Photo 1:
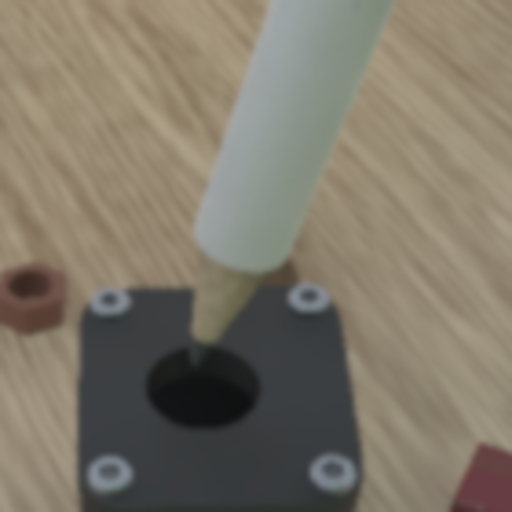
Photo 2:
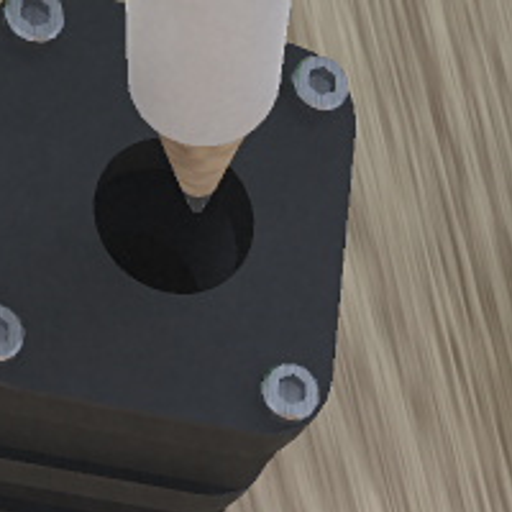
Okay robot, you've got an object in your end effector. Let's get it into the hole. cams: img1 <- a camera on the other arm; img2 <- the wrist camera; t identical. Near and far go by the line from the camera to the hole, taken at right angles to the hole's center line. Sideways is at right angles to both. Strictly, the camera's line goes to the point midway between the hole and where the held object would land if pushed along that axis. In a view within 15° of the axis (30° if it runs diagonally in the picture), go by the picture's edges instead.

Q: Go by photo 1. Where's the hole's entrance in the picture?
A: (202, 386)
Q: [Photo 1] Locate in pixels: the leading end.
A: (194, 361)
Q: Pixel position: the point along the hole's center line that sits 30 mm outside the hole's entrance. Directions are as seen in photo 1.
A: (210, 252)
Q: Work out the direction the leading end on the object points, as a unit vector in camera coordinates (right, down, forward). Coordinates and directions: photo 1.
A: [-0.15, 0.65, 0.75]
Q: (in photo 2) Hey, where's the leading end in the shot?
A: (196, 206)
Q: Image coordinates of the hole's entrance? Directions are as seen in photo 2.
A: (174, 215)
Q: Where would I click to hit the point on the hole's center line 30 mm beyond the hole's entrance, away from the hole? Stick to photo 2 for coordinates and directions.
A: (249, 75)
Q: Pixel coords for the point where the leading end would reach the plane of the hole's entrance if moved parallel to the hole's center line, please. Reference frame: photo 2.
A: (185, 226)
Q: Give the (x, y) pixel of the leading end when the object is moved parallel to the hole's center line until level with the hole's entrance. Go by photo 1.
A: (193, 382)
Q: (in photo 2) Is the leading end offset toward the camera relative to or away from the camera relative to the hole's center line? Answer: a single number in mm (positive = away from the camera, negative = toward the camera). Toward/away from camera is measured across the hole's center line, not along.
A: -0.5
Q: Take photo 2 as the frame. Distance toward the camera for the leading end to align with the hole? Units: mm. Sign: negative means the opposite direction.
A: -0.5
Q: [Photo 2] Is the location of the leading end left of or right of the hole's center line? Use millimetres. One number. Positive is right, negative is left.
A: 1.7
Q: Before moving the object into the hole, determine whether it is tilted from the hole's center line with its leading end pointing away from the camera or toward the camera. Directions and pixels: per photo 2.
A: away
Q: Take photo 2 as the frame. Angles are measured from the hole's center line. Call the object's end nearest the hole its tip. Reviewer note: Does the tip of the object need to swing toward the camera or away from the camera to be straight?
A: The tip needs to swing 6° toward the camera.
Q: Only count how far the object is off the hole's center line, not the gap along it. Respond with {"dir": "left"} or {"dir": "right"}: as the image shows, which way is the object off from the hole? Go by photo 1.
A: {"dir": "left"}
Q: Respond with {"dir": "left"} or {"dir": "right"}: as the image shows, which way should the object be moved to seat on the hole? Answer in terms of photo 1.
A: {"dir": "right"}
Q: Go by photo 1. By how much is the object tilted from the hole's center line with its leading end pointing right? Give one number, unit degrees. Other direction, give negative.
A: -13
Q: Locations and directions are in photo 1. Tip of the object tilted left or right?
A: Left
